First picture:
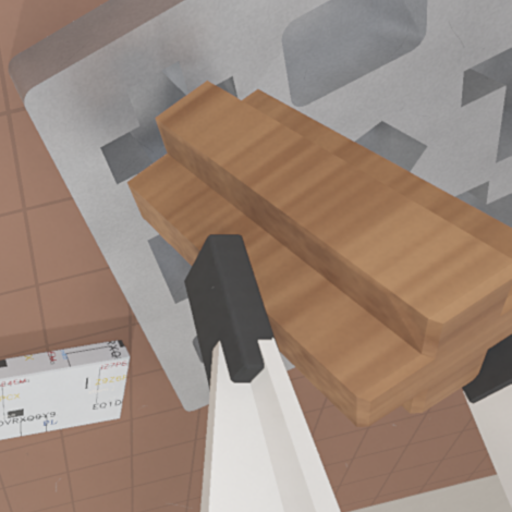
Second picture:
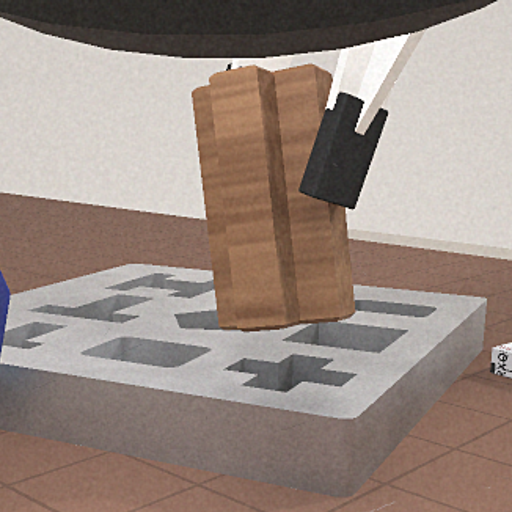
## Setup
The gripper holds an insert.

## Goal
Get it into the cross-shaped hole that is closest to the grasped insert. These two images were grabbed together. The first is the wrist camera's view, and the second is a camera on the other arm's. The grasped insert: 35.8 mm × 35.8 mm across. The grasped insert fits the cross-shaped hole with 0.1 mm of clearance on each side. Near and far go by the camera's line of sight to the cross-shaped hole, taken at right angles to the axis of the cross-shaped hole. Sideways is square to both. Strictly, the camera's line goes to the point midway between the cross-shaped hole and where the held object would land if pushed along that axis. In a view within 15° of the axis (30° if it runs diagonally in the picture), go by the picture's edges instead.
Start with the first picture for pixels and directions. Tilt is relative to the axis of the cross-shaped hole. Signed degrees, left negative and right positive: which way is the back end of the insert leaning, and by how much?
+8°
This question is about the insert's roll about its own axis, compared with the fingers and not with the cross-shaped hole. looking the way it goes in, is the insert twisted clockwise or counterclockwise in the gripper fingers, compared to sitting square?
counterclockwise
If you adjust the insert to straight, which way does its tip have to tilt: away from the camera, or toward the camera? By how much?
Away from the camera, 9 degrees
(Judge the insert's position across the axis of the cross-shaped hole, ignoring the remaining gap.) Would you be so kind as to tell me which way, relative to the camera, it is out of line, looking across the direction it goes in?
Toward the camera
